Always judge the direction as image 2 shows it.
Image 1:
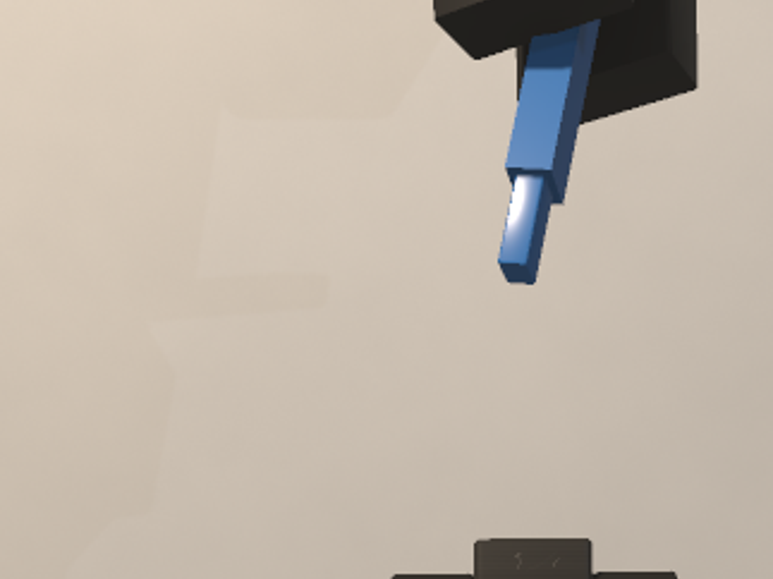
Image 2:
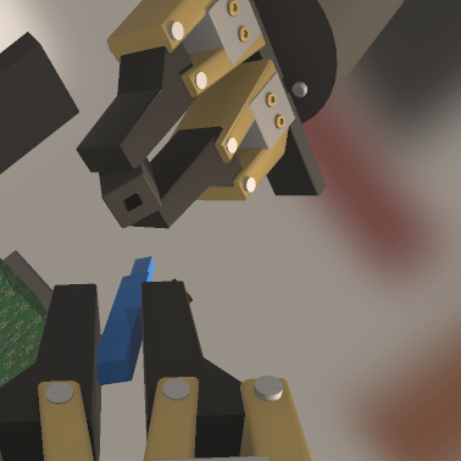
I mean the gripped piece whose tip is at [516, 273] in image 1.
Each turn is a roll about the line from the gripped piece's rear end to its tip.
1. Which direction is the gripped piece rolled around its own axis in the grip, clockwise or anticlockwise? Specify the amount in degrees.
15.1° anticlockwise
